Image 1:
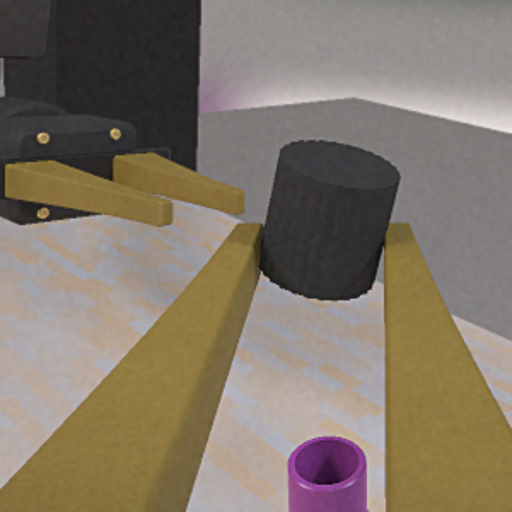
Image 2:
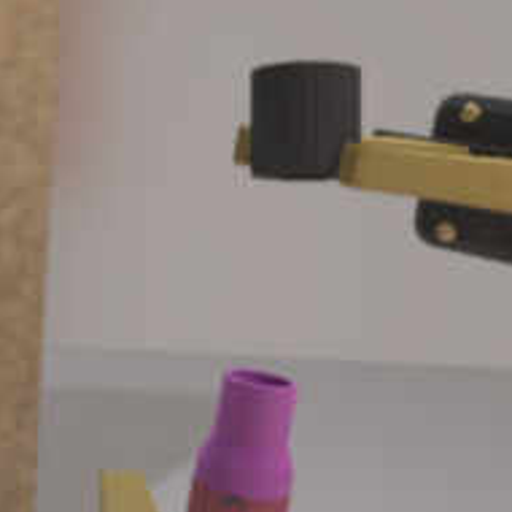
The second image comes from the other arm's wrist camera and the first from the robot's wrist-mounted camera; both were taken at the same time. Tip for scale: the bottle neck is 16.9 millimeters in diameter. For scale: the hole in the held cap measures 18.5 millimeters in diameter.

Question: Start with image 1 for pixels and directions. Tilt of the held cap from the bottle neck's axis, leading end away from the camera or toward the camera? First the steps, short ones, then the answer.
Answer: If it were straight, the held cap would be seen about 63° from end-on
It's seen about 62° from end-on
Its rear end leans 63 - 62 = 1° toward the camera, so its leading end points away from the camera
Answer: Away
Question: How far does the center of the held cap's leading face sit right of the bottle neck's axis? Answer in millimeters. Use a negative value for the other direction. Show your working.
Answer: Leading end at (316, 268), bottle neck at (326, 461)
Gap along the axis ≈ 45.5 mm
Pushed straight on, it lands at (321, 463)
Its miss has a component of 5.8 px left
Scale that way ≈ 4.7 px/mm
Offset = 5.8 / 4.7 = 1.2 mm
Answer: -1.2
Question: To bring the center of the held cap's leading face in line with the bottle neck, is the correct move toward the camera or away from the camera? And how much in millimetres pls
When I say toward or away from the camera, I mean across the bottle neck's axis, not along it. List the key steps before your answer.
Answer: Image 1: leading end at (316, 268), bottle neck at (326, 461)
Image 2: leading end at (305, 176), bottle neck at (261, 378)
Let g be the gap along the axis, d the offset away from image 1's camera, and s the offset to the right in image 1
s ≈ -1.2 mm
In image 1 it looks 34.7 mm out along the axis: 0.77 g + 0.63 d = 34.7
In image 2 it looks 44.5 mm out along the axis: 0.98 g - 0.17 d + 0.1 s = 44.5
Solving: g = 45.4 mm, d = -0.5 mm
Answer: Away, 0.5 mm
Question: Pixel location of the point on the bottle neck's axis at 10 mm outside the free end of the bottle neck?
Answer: (326, 421)
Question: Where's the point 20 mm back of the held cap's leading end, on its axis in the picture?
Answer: (337, 176)
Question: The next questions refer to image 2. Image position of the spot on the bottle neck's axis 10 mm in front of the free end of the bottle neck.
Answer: (269, 334)
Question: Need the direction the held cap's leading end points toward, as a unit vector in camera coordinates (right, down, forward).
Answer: [-0.01, 1.00, -0.02]
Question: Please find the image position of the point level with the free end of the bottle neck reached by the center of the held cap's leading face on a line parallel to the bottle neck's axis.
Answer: (267, 379)
